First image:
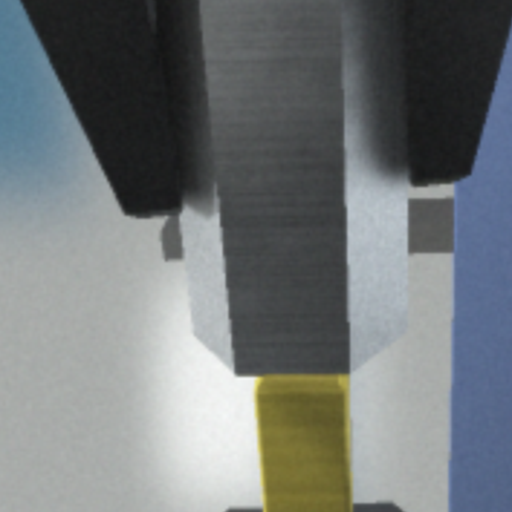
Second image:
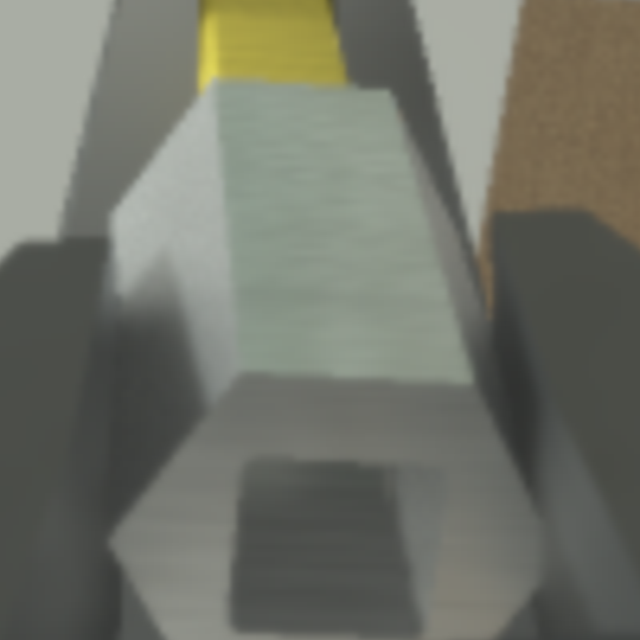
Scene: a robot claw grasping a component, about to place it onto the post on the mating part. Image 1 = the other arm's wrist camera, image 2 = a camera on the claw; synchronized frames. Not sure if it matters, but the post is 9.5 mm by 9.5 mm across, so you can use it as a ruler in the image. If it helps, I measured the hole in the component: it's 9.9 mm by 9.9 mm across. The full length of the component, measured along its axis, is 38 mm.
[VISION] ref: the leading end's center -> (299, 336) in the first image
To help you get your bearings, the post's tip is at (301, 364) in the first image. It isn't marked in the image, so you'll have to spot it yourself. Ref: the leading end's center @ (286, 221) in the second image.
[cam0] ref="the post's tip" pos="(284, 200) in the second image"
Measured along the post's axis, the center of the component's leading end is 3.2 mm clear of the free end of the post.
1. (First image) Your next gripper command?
It's lined up and straight, so push it straight on.
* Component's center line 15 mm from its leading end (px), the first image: (291, 188)
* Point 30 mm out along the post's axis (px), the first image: (284, 53)
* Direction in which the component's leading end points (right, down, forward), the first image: [0.04, 0.84, 0.54]
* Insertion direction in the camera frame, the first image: [0.04, 0.84, 0.54]
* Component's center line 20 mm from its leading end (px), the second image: (309, 373)
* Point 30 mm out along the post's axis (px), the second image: (319, 435)
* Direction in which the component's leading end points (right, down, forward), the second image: [-0.08, -0.41, 0.91]
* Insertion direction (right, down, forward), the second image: [-0.08, -0.41, 0.91]
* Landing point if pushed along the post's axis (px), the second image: (283, 200)
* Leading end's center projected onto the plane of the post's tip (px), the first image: (301, 364)
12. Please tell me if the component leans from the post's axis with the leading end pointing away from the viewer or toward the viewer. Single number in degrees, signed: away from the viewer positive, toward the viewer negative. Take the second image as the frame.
0
